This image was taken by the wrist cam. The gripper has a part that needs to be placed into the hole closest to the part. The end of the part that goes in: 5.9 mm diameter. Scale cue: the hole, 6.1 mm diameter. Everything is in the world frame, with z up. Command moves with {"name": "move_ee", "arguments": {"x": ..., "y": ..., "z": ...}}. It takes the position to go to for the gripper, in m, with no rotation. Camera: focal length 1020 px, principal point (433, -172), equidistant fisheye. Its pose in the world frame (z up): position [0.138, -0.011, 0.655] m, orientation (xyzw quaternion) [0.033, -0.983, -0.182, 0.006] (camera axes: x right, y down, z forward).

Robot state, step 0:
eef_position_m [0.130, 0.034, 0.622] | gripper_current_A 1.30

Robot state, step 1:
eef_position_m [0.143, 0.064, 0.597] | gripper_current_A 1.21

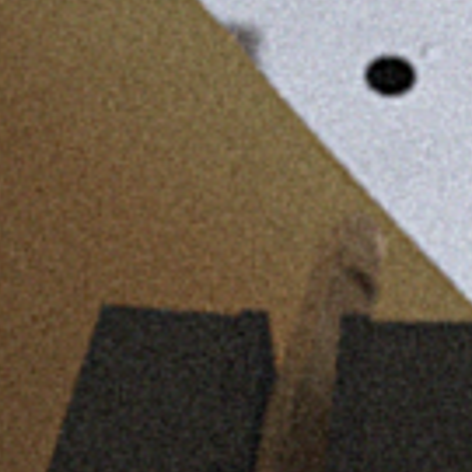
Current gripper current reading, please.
1.21 A

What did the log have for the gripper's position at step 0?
[0.130, 0.034, 0.622]

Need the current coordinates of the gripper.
[0.143, 0.064, 0.597]
